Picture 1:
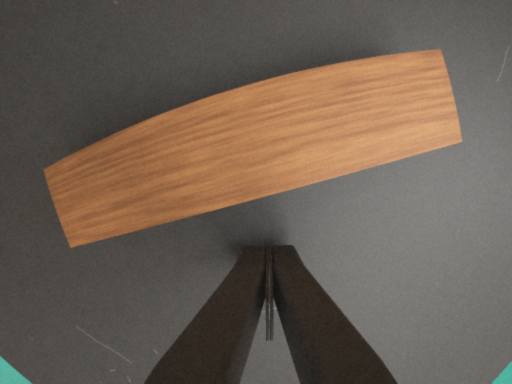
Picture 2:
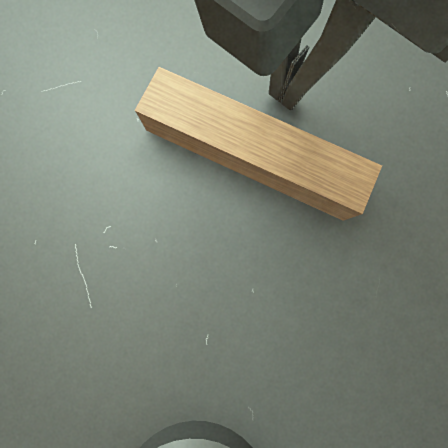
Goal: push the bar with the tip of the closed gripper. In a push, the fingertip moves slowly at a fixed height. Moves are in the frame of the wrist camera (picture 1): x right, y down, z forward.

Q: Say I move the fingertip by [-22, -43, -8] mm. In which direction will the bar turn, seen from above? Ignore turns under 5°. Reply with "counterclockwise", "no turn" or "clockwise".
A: clockwise

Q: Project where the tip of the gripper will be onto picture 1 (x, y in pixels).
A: [207, 147]

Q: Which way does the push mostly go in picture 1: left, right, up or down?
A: up

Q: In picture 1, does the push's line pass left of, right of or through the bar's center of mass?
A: Left of it
